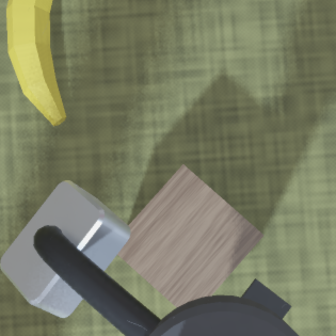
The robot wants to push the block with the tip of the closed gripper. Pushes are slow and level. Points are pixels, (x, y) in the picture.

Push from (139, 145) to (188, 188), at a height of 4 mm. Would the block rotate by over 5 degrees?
Yes.
